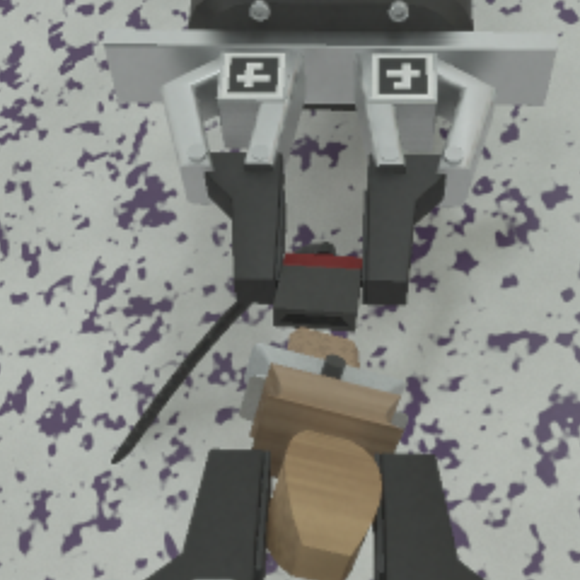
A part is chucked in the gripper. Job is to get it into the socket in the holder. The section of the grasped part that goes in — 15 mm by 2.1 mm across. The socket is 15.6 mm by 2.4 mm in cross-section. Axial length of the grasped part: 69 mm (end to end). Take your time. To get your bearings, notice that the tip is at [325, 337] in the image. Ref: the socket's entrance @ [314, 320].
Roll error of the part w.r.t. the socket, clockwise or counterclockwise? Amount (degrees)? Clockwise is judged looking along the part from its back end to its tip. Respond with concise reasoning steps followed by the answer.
Across its tip, its midline runs from [293, 329] to [357, 346]
Matched to the socket, that would run from [292, 336] to [359, 338]
So it's rolled about 15° clockwise
=> clockwise, 15 degrees

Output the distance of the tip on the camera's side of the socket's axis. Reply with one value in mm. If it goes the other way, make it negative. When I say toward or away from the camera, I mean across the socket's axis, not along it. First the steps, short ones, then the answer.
Tip at [325, 337], socket at [314, 320]
Gap along the axis ≈ 12.1 mm
Pushed straight in, it lands at [330, 305]
Its miss has a component of 16.9 px closer to the camera
Scale that way ≈ 3.93 px/mm
Offset = 16.9 / 3.93 = 4.3 mm
=> +4.3

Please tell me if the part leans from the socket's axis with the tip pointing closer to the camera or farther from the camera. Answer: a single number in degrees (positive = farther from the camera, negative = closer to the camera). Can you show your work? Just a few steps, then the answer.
If it were straight, the part would be seen about 35° from end-on
It's seen about 30° from end-on
Its back end leans 35 - 30 = 5° closer to the camera, so its tip points farther from the camera
=> +5

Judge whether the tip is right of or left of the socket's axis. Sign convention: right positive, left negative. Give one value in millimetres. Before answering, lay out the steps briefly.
Tip at [325, 337], socket at [314, 320]
Gap along the axis ≈ 12.1 mm
Pushed straight in, it lands at [330, 305]
Its miss has a component of 14.0 px right
Scale that way ≈ 4.64 px/mm
Offset = 14.0 / 4.64 = 3.0 mm
=> +3.0

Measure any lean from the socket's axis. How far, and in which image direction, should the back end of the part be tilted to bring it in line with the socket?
4° to the left

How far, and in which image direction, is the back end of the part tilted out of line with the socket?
4° to the right
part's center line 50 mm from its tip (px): [322, 488]
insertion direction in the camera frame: [0.09, -0.67, 0.74]
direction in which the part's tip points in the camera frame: [0.01, -0.62, 0.79]
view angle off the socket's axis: 34 degrees
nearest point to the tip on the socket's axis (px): [308, 352]
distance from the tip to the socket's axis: 5.2 mm
